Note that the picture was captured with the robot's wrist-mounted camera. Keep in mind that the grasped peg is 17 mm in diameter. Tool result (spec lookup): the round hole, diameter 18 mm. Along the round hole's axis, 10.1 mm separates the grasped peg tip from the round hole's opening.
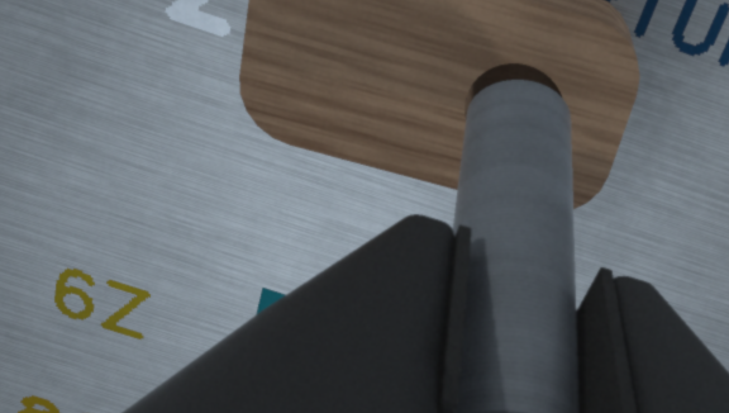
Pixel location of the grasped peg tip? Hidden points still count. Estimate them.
(518, 114)
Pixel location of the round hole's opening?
(514, 111)
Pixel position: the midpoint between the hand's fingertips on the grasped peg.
(513, 294)
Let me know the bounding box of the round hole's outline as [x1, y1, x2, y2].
[464, 63, 564, 157]
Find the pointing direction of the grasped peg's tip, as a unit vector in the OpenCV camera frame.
[0.04, -0.69, 0.72]
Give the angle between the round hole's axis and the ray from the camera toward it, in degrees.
21
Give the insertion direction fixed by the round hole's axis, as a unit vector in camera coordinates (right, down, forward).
[0.07, -0.38, 0.92]
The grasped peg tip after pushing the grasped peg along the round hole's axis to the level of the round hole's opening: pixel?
(522, 94)
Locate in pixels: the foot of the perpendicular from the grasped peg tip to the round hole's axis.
(510, 133)
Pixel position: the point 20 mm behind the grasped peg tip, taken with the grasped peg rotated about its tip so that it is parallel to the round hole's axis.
(509, 165)
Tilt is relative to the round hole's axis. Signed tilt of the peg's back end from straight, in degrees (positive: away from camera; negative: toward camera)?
+21°
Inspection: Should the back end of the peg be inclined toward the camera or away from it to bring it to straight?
The back end should be inclined 21° toward the camera.
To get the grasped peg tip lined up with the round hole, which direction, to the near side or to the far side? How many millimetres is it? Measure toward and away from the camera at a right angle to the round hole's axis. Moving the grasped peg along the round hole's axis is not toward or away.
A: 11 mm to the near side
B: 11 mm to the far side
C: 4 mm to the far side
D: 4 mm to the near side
C
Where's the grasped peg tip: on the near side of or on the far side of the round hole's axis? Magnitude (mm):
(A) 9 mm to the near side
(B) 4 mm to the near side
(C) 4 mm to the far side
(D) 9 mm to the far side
B
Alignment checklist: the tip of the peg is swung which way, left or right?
left
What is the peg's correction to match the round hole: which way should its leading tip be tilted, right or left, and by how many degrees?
Right, 5 degrees
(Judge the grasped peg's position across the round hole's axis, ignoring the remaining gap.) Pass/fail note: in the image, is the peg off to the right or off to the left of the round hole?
Off to the right
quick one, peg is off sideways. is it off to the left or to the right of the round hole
to the right
